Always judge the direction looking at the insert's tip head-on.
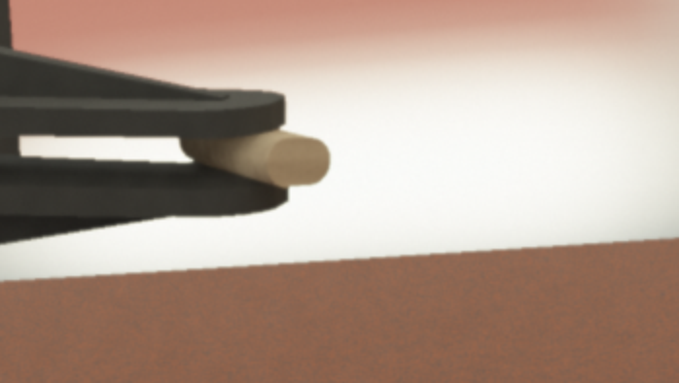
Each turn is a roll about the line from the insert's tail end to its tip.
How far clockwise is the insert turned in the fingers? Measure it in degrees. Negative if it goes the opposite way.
+5
